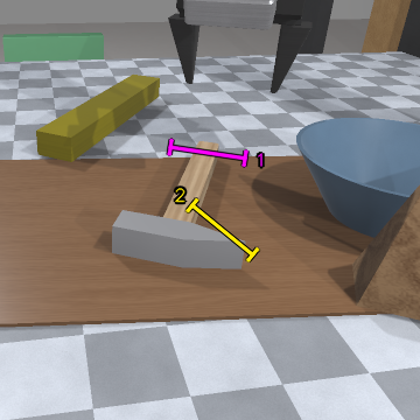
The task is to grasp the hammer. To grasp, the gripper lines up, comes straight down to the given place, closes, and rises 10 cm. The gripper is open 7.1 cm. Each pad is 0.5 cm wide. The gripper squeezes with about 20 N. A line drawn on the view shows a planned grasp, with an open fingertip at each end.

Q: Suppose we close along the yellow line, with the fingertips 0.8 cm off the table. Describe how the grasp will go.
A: A finger hits the hammer on the way in.
